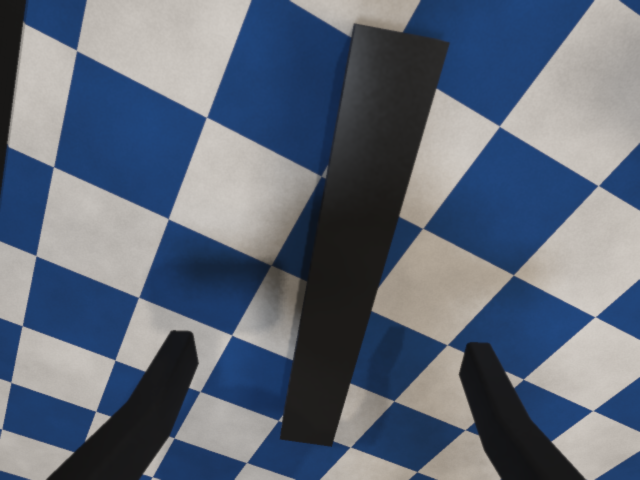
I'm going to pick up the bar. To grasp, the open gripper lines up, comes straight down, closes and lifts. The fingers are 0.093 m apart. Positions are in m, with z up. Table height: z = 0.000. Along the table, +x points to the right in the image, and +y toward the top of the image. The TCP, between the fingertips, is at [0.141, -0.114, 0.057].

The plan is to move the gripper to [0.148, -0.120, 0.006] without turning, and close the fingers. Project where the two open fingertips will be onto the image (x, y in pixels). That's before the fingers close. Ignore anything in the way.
[246, 278] and [446, 285]

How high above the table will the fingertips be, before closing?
0.006 m

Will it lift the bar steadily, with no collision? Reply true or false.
true
